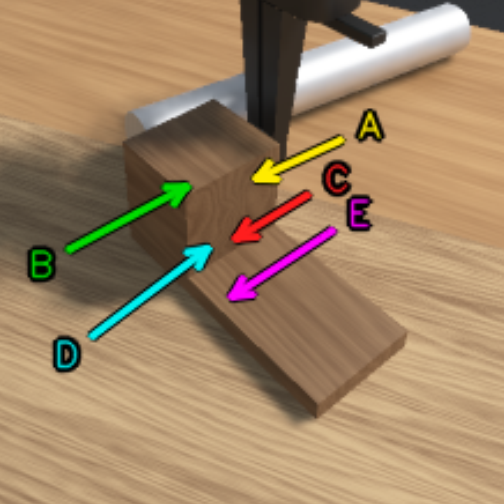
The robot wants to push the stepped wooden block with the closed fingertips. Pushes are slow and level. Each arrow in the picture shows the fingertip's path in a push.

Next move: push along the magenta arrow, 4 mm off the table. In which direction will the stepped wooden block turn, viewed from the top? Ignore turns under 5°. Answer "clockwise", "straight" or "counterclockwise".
clockwise
